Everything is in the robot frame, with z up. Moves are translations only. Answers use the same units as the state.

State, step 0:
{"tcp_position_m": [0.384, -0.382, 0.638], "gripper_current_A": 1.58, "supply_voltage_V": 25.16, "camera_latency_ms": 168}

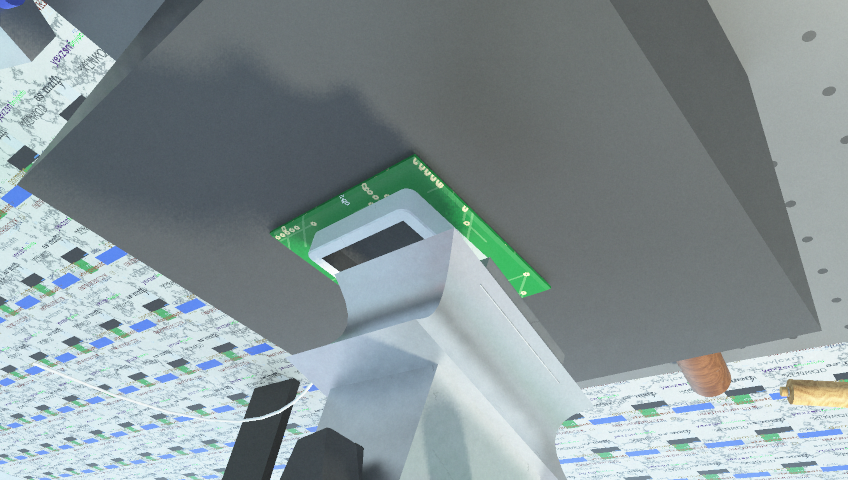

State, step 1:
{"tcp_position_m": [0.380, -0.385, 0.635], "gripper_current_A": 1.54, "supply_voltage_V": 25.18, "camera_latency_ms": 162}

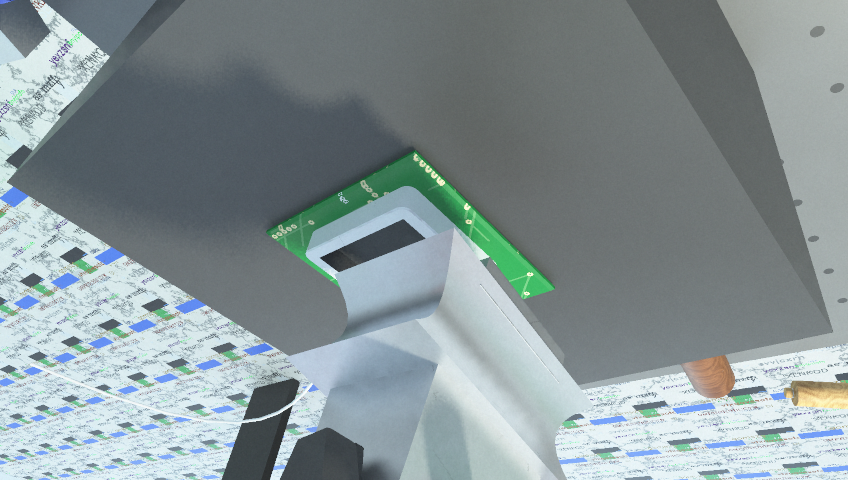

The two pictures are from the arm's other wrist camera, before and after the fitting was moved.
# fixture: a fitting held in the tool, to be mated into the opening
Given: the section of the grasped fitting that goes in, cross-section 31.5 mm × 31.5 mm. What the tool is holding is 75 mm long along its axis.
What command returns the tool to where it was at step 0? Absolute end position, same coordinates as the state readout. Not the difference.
[0.384, -0.382, 0.638]
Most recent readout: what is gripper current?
1.54 A
